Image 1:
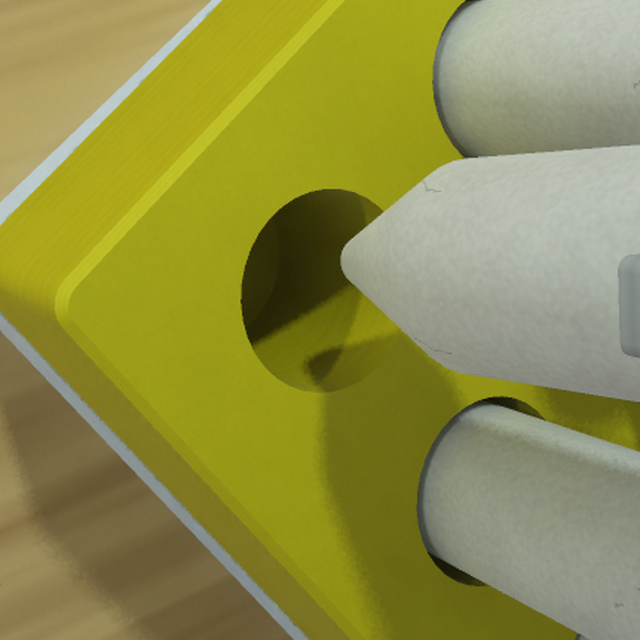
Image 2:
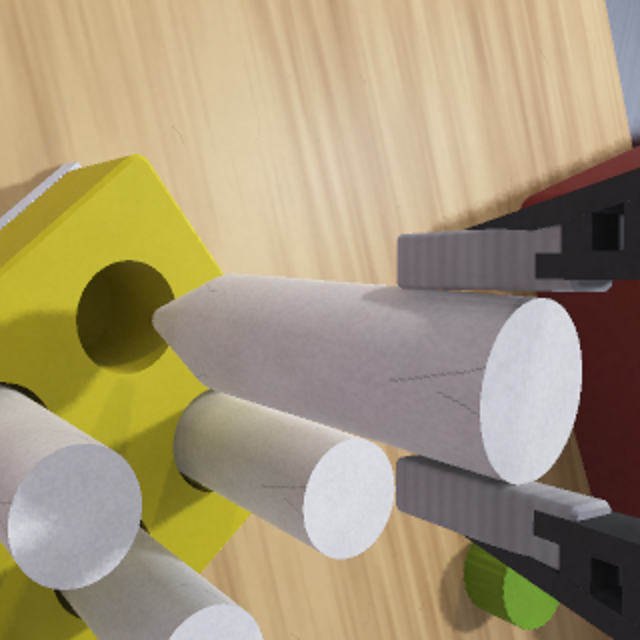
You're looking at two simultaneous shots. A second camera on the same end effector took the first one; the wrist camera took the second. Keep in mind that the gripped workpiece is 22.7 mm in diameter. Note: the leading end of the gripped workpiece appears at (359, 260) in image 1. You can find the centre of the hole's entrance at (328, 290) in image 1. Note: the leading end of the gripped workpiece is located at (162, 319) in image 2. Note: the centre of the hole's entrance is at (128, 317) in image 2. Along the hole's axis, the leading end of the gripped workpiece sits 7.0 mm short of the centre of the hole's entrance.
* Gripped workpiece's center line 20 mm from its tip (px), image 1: (475, 265)
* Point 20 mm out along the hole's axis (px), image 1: (432, 317)
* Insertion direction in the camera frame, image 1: [-0.42, -0.01, 0.91]
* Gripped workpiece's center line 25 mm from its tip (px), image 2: (248, 336)
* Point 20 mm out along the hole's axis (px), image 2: (178, 328)
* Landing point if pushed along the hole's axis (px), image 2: (146, 316)
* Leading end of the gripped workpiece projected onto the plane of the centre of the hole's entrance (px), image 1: (326, 253)
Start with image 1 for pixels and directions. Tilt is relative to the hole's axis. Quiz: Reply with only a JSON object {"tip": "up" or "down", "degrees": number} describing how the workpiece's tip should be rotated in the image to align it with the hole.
{"tip": "up", "degrees": 6}
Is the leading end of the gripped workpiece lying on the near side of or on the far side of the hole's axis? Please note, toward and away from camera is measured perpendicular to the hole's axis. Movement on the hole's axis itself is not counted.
Near side
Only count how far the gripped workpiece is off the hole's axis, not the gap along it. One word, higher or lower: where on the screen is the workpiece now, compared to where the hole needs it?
higher
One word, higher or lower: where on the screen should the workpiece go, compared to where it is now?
lower
